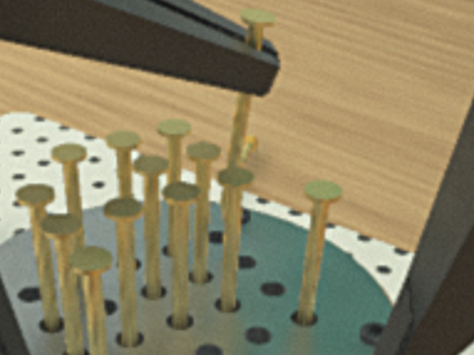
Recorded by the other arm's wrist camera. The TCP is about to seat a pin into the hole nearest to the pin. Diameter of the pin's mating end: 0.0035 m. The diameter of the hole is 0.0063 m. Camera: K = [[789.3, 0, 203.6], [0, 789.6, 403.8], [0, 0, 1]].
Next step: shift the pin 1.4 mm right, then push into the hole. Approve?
No. That move goes the wrong way. Swing the pin's back end 5.7 deg left, pivoting on its tip. Move the pin 1.4 mm left. Then guide it straight in.
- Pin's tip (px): (223, 220)
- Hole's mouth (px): (217, 237)
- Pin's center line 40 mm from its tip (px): (250, 60)
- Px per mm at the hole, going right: 3.9

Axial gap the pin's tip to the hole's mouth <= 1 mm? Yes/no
No
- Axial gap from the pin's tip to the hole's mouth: 5.6 mm
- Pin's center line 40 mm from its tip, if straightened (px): (232, 57)
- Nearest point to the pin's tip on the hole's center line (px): (218, 218)
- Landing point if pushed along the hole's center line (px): (222, 239)
